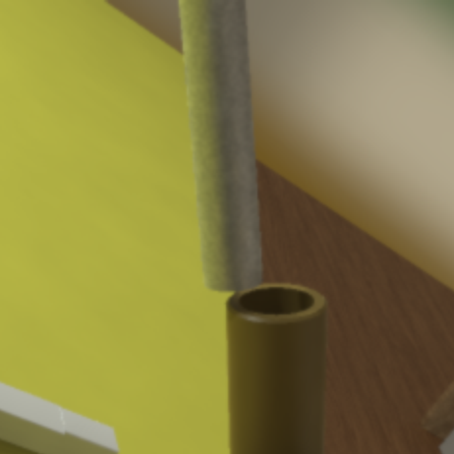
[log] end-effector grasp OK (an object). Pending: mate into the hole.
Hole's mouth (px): (276, 300)
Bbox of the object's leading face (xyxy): [204, 272, 262, 291]
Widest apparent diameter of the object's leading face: 59 px
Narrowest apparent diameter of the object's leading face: 19 px
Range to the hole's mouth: 14.0 cm
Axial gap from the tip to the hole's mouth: 2.7 mm
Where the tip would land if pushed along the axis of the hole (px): (233, 302)
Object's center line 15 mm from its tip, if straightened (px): (230, 162)
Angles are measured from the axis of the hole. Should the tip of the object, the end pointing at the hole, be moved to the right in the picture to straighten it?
No
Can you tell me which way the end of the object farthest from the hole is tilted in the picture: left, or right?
Left
